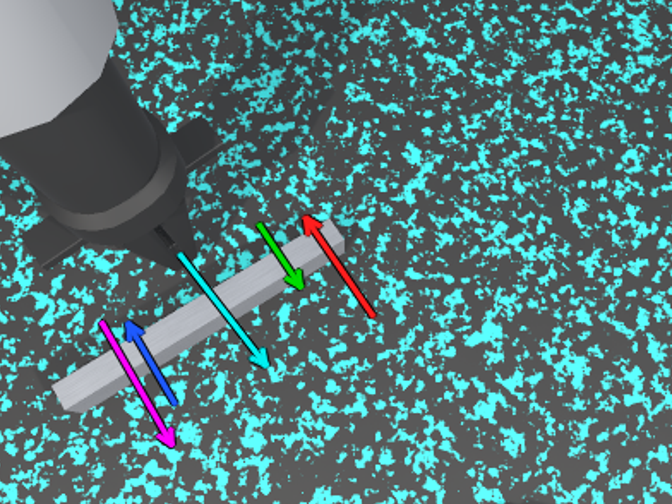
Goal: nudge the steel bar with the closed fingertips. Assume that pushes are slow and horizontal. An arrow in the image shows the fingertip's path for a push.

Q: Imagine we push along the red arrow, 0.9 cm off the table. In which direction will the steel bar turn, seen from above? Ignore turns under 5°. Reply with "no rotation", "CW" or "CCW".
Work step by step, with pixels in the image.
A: The push goes from [372, 315] to [305, 218].
In the image, it goes mostly up.
The center of mass is at [207, 314].
The push's line passes right of the center of mass.
Pushing up, right of the center of mass, turns it counterclockwise.
Answer: CCW
